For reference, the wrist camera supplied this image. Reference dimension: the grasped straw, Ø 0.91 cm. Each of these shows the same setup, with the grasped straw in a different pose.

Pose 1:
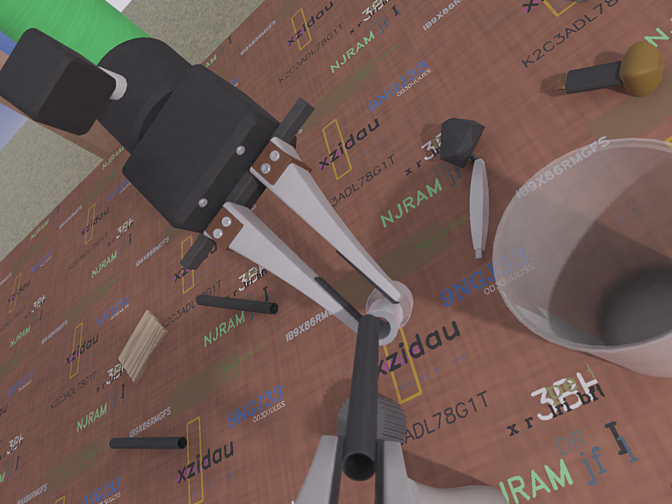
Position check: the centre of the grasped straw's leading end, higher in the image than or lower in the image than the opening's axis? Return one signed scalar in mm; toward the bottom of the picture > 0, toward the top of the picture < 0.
-2

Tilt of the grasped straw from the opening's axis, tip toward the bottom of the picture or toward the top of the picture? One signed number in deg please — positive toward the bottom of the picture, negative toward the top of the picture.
-9

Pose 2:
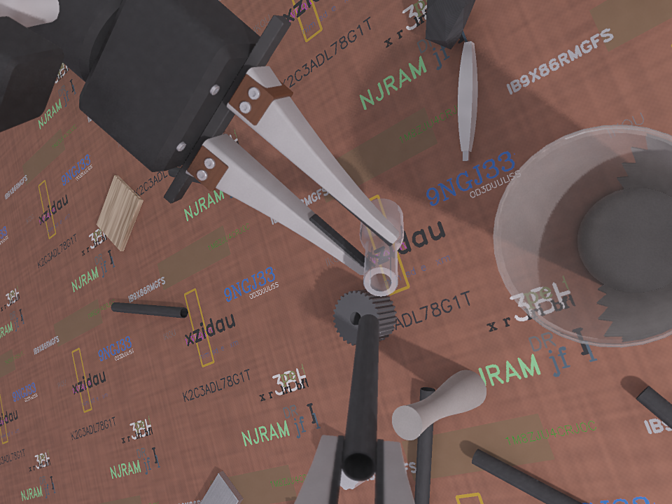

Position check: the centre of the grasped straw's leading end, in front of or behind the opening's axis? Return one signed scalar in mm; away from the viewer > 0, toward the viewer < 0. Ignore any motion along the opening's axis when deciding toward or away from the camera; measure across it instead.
+7

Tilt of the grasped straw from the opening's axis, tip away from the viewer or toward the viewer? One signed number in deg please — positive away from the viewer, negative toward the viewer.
+16

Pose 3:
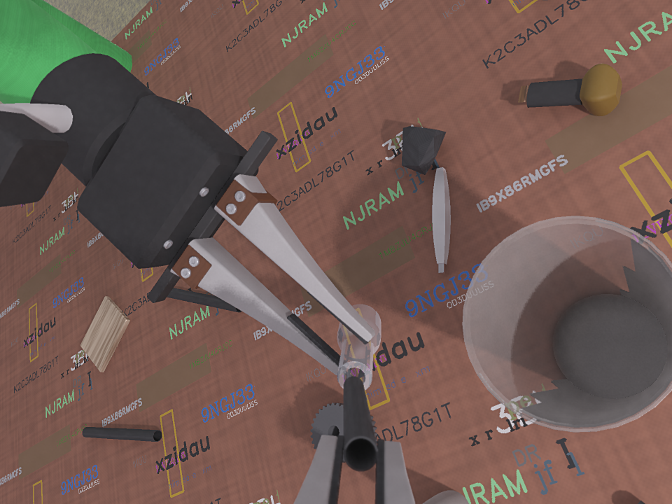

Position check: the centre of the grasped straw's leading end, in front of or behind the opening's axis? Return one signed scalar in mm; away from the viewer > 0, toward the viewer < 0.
0

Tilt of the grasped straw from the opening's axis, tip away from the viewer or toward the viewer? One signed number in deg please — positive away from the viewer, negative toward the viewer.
+19

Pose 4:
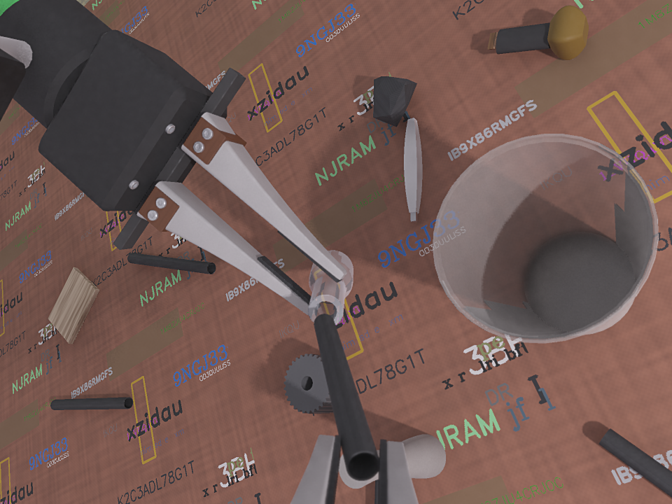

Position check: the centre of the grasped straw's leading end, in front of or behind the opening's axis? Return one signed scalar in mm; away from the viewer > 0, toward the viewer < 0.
+1

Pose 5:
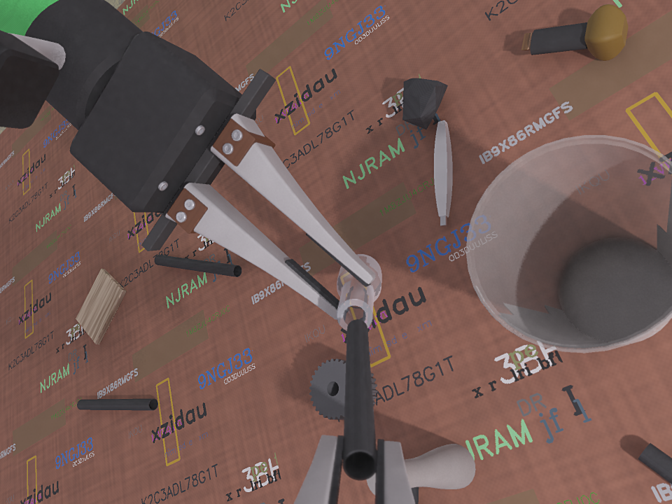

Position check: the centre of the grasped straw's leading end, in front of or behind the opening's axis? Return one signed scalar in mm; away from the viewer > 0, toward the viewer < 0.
+4

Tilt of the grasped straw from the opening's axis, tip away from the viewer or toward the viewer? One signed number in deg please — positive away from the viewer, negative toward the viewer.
+2

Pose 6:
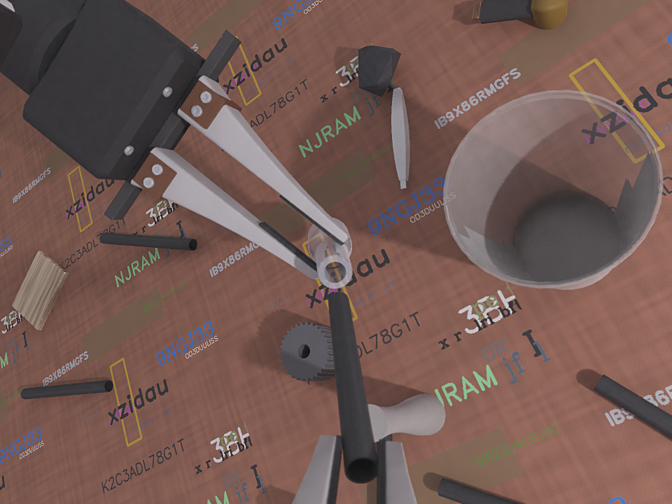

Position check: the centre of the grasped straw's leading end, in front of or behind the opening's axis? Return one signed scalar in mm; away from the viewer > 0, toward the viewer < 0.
+7

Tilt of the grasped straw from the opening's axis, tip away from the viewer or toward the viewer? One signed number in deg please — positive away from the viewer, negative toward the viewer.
-6

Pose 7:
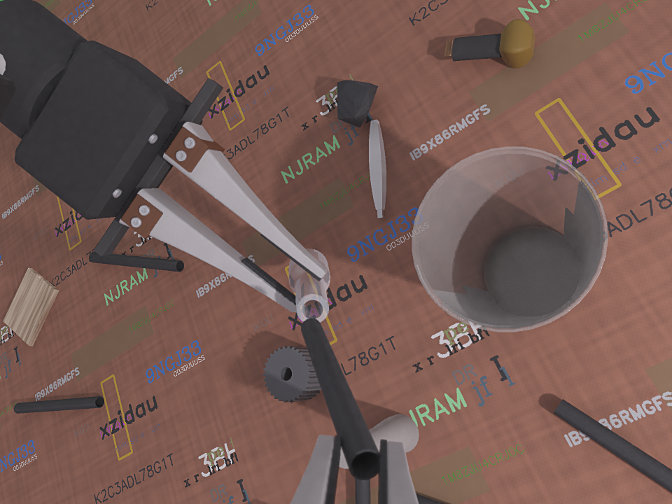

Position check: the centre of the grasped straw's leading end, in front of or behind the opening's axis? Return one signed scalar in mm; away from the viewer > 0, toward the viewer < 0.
-4

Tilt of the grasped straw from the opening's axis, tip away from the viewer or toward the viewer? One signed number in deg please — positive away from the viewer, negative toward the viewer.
+3

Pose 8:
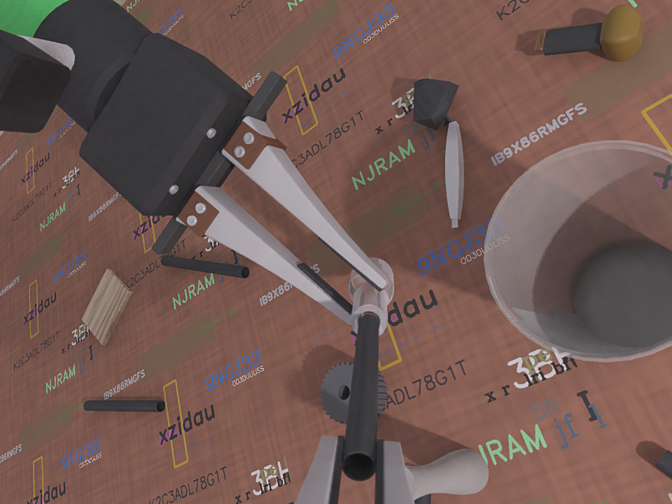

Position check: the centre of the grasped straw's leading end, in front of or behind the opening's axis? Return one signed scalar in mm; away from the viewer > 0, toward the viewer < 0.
0

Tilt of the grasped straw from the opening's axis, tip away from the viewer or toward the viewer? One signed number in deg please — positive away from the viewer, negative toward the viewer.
0
